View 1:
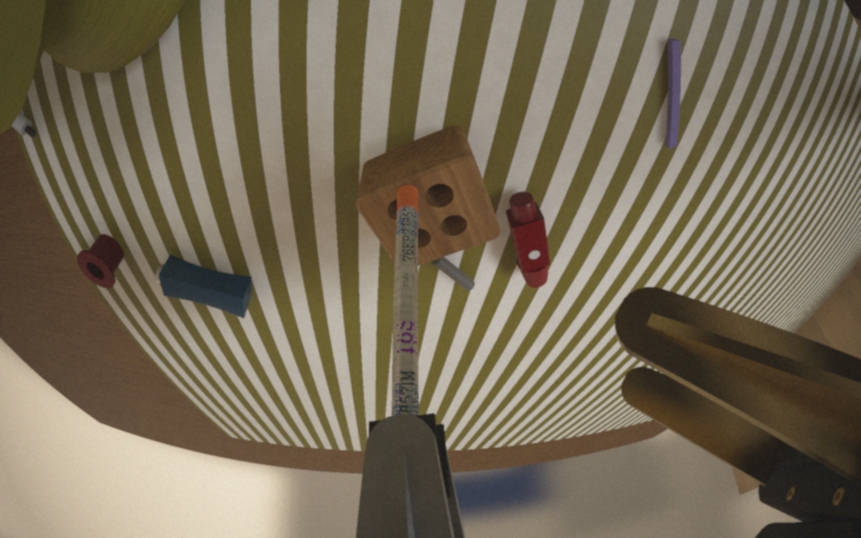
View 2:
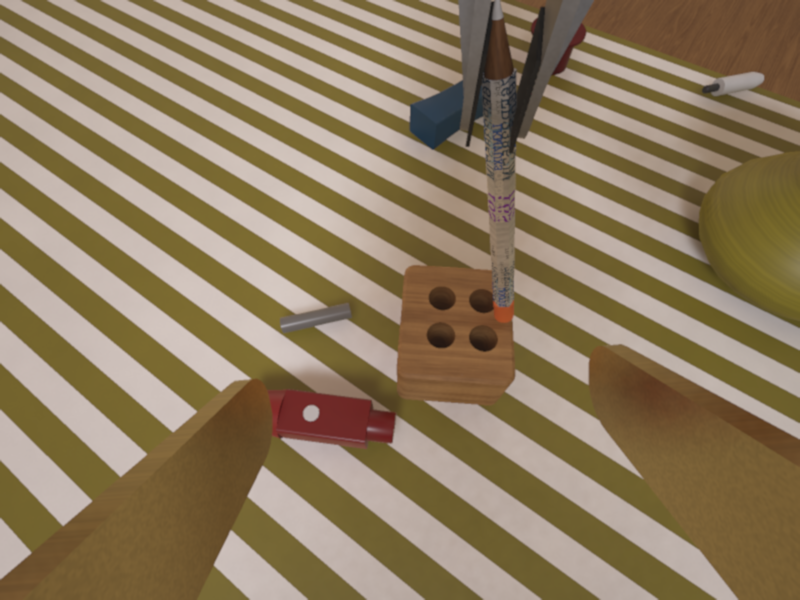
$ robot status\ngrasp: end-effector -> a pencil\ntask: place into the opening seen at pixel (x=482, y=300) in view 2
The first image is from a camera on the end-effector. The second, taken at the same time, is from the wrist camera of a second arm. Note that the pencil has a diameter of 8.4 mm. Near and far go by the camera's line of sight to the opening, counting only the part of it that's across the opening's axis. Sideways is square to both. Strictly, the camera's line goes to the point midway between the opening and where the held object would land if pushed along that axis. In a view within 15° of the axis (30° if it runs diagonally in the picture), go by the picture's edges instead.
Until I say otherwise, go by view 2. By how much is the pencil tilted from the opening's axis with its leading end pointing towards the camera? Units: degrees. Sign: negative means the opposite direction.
+3
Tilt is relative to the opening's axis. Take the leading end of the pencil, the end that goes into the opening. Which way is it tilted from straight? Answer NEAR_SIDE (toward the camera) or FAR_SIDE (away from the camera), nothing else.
NEAR_SIDE
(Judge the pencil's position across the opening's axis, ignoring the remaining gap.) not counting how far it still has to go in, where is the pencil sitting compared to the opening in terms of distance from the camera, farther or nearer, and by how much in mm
nearer, 3 mm
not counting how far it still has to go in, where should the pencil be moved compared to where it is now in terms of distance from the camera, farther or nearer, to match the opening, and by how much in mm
farther, 3 mm
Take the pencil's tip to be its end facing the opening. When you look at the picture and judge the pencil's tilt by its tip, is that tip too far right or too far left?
The tip is too far right.
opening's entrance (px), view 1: [401, 210]
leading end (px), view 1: [408, 190]
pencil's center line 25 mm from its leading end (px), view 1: [406, 239]
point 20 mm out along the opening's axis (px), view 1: [401, 239]
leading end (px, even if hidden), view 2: [503, 316]
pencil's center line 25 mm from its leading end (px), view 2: [503, 280]
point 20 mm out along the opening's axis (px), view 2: [491, 278]
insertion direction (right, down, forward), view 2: [0.00, 0.46, 0.89]
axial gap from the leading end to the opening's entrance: 1 mm
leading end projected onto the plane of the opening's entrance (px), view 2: [503, 317]
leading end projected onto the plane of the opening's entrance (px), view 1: [407, 188]
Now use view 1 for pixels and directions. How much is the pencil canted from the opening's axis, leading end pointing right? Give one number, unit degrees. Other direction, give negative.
+2
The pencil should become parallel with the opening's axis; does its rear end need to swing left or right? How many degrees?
2° right
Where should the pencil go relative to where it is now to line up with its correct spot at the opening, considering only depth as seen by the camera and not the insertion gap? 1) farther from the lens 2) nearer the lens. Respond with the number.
1
